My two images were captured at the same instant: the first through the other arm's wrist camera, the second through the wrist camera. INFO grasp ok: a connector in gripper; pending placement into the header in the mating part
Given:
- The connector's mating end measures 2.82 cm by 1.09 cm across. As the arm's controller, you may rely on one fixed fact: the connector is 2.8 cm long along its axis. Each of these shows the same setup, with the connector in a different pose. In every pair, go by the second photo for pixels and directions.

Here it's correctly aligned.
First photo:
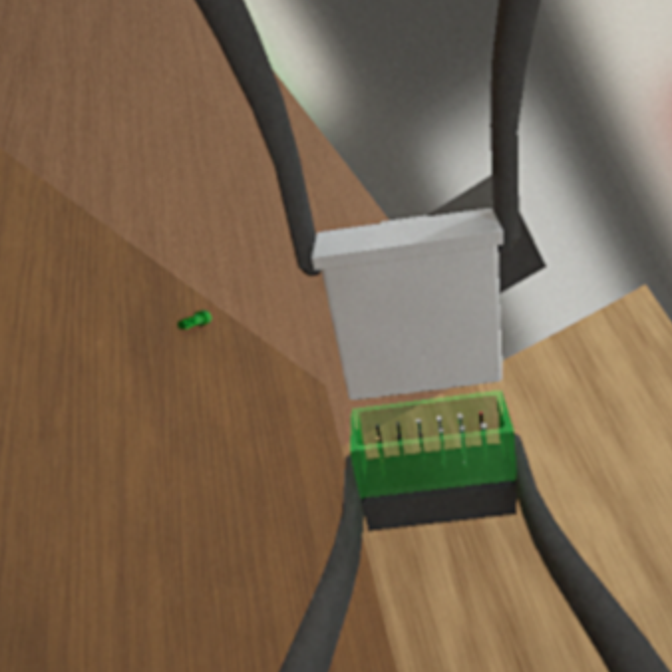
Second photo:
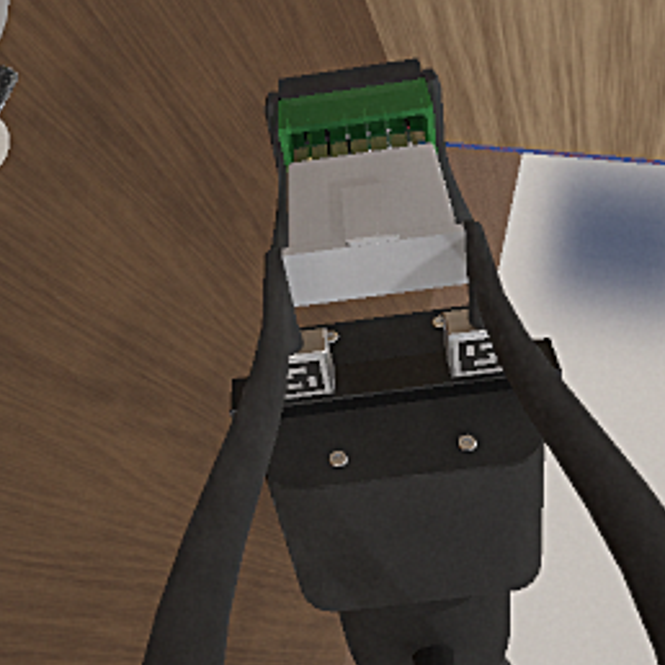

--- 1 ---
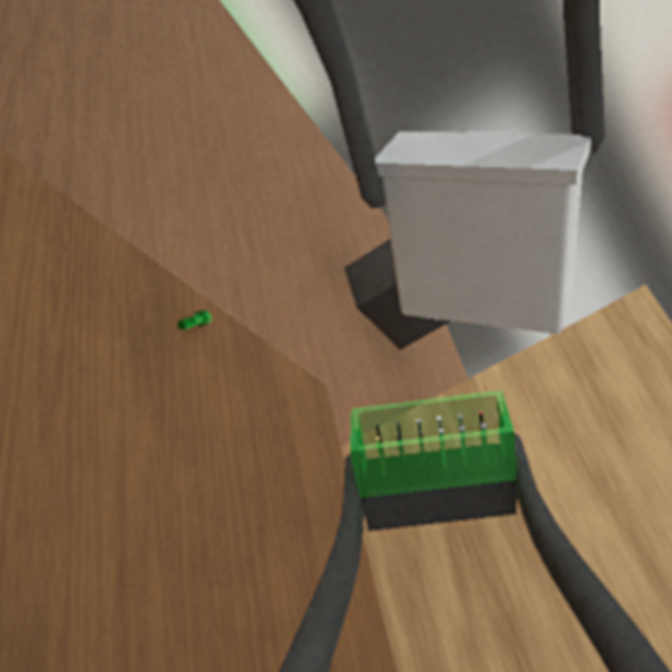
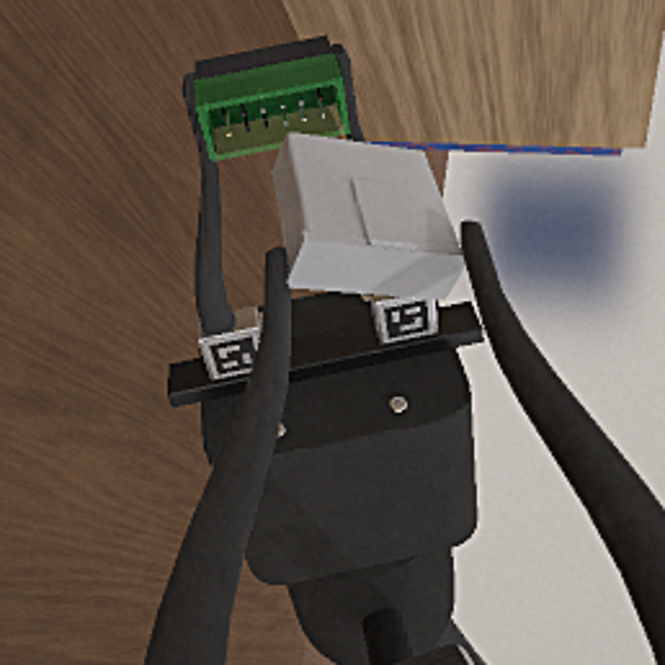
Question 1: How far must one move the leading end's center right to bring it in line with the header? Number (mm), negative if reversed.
-12.3

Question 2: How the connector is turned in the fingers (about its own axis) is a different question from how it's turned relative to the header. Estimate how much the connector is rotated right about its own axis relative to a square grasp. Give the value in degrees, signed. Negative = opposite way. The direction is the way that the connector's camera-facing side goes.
26

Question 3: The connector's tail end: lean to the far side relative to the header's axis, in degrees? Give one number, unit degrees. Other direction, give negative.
9

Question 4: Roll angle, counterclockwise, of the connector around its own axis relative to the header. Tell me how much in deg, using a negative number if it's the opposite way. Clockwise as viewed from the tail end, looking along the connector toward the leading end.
-25
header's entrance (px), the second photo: [275, 120]
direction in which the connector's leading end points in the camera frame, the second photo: [-0.16, -0.69, 0.71]

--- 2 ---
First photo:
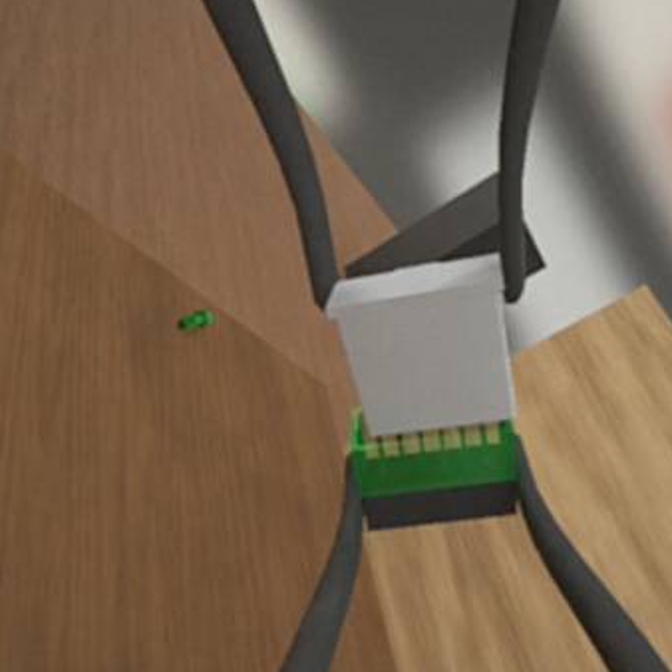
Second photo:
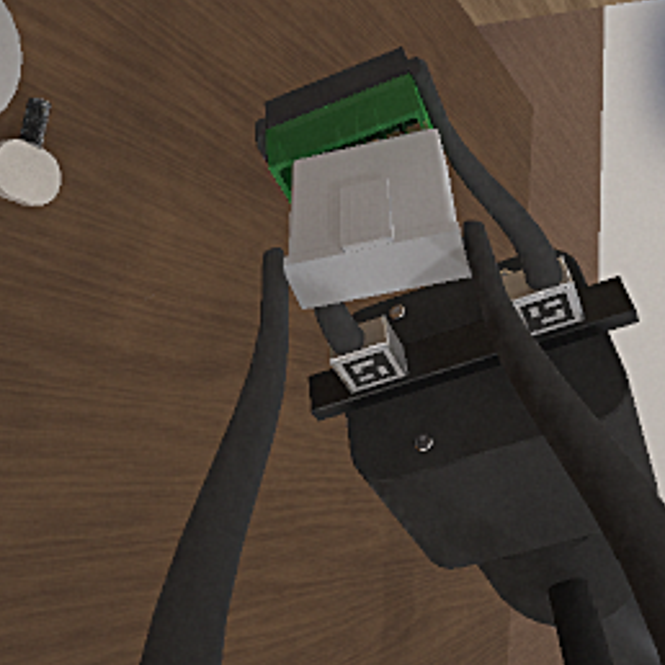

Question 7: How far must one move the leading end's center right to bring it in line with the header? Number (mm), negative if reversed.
-2.6

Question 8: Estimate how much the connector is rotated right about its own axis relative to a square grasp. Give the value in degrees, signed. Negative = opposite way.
-9

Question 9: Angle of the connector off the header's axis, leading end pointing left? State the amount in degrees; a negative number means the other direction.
-5

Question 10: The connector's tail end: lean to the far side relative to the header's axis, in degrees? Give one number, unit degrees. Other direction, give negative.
-1

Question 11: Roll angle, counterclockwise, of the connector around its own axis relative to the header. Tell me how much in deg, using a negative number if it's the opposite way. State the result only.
-6
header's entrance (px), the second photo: [356, 164]
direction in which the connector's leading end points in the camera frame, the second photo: [0.00, -0.67, 0.75]
